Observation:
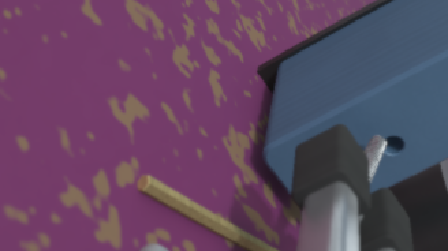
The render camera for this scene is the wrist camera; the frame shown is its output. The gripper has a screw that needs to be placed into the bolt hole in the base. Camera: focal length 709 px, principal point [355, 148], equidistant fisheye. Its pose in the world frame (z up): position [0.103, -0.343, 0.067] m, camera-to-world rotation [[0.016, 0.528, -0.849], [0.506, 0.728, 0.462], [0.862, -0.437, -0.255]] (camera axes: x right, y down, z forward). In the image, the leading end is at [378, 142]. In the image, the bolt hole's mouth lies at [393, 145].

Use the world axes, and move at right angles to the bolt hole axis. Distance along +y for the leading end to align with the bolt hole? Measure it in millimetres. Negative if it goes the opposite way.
4.7
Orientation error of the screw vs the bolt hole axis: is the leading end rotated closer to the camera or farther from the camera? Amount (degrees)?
Farther, 7°
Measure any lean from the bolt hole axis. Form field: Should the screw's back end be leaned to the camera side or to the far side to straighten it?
The back end should be leaned 7° to the far side.
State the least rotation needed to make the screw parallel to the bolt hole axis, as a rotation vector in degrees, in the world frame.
[0, -9, 12]
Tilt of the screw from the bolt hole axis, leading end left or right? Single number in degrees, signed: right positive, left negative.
13
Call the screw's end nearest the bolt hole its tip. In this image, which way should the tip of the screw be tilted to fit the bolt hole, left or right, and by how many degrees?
Left, 13 degrees
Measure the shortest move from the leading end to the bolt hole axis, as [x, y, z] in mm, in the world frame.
[0.0, 4.7, 1.6]
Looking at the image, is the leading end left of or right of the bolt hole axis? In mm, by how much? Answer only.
Left, 3.4 mm
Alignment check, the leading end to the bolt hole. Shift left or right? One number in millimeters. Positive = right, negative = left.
3.4
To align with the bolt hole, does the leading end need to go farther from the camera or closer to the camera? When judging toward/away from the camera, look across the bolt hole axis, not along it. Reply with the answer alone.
Farther
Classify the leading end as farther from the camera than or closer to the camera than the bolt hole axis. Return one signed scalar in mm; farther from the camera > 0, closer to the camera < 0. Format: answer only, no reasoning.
-3.7
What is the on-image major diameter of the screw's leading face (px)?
17 px
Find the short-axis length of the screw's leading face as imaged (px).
15 px
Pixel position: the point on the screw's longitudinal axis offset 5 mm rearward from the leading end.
[373, 152]
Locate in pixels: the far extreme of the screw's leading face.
[378, 150]
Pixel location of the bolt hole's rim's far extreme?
[394, 154]
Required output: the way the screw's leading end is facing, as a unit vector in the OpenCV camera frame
[0.22, -0.43, 0.87]
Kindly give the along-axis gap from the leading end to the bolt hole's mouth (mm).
4.1 mm
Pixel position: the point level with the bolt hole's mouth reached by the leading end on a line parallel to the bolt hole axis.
[377, 133]
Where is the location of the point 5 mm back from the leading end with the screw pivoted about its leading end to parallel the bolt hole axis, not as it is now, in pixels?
[379, 154]
